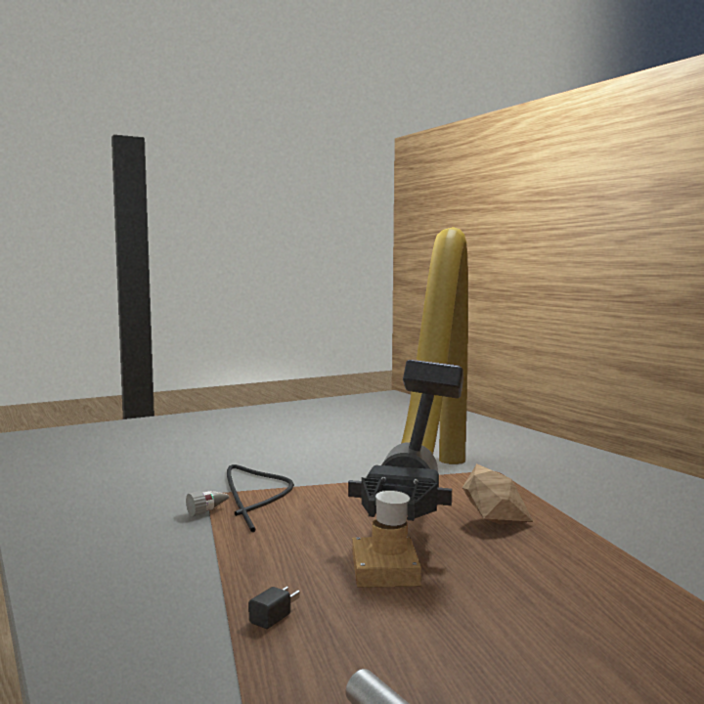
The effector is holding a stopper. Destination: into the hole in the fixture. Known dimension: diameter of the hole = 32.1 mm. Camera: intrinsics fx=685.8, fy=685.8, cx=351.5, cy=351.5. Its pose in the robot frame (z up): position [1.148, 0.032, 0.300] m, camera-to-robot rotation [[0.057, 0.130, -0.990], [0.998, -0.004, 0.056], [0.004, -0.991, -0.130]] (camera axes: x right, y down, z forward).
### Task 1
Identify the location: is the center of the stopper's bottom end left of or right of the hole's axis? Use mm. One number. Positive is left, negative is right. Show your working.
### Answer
Bottom at (391, 519), hole at (389, 523)
Gap along the axis ≈ 3.6 mm
Pushed straight in, it lands at (391, 522)
Its miss has a component of 1.4 px right
Scale that way ≈ 1.02 px/mm
Offset = 1.4 / 1.02 = 1.4 mm
Answer: -1.4
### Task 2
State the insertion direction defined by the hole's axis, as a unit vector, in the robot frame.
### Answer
[0.00, 0.00, -1.00]
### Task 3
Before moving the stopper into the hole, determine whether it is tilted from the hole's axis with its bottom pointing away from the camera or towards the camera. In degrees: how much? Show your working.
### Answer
If it were straight, the stopper would be seen about 69° from end-on
It's seen about 67° from end-on
Its top leans 69 - 67 = 2° towards the camera, so its bottom points away from the camera
Answer: away, 2 deg
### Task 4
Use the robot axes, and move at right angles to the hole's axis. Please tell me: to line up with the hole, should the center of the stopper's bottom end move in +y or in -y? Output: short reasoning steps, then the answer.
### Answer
Move right ≈ -1.4 mm, along [0.12, 0.99, 0.00]
Move away from the camera ≈ -1.0 mm, along [-0.99, 0.12, 0.00]
y: -1.4 × 0.99 + -1.0 × 0.12 = -1.5 mm
Answer: -y
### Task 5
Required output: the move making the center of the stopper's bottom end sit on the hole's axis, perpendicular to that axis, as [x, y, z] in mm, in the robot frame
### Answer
[0.8, -1.5, 0.0]
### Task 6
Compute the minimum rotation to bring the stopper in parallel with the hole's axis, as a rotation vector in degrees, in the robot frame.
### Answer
[3, -3, 0]
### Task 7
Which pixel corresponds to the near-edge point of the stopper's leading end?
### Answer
(391, 525)
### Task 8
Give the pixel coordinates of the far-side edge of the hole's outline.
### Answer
(389, 517)
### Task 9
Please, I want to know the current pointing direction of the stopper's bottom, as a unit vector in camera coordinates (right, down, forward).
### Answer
[-0.05, 0.98, 0.17]
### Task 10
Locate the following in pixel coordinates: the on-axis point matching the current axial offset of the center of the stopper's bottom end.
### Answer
(389, 519)
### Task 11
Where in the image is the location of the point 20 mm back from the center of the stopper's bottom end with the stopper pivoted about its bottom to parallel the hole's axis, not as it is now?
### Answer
(391, 499)
